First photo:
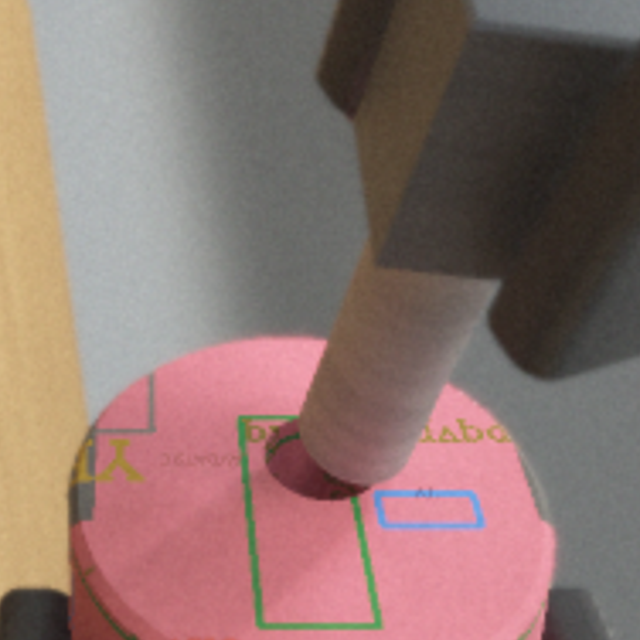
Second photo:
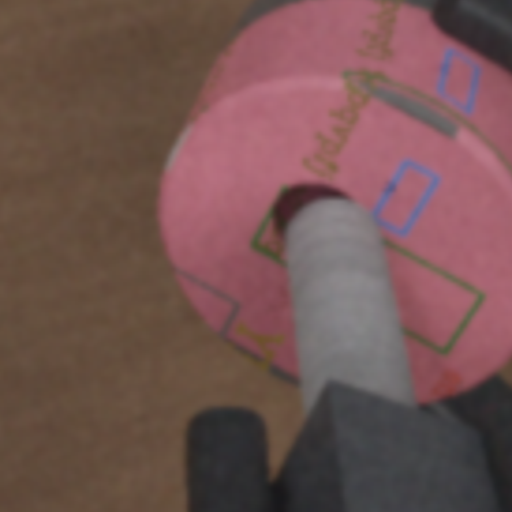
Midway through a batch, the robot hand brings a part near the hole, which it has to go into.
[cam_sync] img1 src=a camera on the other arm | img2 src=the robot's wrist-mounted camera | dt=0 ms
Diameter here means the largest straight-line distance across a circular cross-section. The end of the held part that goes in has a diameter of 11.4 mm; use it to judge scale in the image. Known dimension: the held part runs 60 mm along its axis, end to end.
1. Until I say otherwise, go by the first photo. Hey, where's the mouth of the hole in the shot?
[322, 456]
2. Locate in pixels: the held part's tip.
[355, 432]
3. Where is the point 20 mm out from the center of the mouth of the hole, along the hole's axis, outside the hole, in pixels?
[334, 294]
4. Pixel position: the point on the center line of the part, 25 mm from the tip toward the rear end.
[426, 270]
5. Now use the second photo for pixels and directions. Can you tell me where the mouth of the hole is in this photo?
[319, 224]
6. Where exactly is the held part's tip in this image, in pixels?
[333, 240]
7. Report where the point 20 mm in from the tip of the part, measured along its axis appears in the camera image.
[353, 363]
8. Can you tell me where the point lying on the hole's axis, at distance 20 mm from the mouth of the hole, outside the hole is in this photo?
[282, 340]
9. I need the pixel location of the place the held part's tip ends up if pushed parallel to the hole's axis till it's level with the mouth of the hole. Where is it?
[341, 215]
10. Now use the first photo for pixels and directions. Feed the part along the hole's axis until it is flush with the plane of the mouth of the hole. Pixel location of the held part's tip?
[352, 469]
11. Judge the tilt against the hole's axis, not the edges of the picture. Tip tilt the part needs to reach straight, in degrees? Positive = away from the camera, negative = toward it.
-13°
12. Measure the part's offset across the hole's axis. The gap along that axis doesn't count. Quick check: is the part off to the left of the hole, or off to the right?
It's off to the right.
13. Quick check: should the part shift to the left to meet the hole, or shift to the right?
It should shift to the left.
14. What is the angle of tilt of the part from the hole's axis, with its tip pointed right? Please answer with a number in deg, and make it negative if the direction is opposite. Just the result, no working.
-11
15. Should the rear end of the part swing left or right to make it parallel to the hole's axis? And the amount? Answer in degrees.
11° left
